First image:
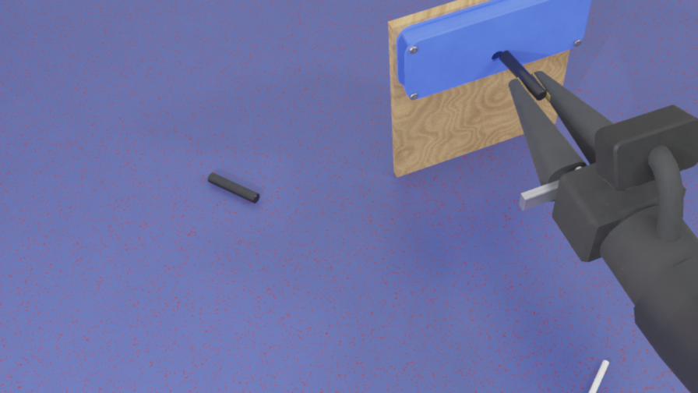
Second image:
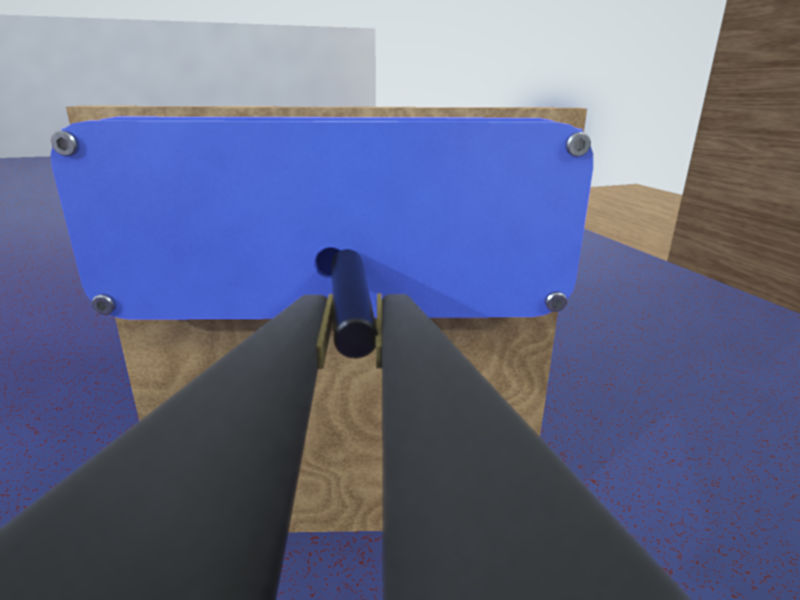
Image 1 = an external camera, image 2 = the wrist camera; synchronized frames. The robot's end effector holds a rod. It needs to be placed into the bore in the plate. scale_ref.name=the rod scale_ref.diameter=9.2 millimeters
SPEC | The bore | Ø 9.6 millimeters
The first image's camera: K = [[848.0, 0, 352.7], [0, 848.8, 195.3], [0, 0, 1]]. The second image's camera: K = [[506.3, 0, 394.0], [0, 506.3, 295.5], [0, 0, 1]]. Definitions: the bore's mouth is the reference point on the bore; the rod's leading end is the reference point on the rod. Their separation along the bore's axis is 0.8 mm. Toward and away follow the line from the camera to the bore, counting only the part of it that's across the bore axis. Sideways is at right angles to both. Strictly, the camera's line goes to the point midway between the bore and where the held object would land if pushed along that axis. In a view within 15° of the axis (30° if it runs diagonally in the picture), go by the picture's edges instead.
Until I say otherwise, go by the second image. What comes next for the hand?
Tilt the rod's back end 5° left and 2° away from the camera, pivoting on its tip. Move the rod 4.4 mm left and 1.4 mm away from the camera. Then push it straight in.
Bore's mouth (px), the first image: x=497, y=56
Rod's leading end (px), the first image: x=503, y=55
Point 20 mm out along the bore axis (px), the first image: x=510, y=74
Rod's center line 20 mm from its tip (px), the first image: x=519, y=71
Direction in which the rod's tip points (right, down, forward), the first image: [-0.45, -0.69, 0.57]
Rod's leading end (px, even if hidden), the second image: x=347, y=263
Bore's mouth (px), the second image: x=331, y=263
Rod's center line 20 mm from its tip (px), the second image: x=350, y=288
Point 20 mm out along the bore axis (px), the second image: x=324, y=290
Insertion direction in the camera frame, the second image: [-0.02, -0.39, 0.92]
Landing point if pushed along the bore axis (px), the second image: x=347, y=262
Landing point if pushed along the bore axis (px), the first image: x=503, y=54
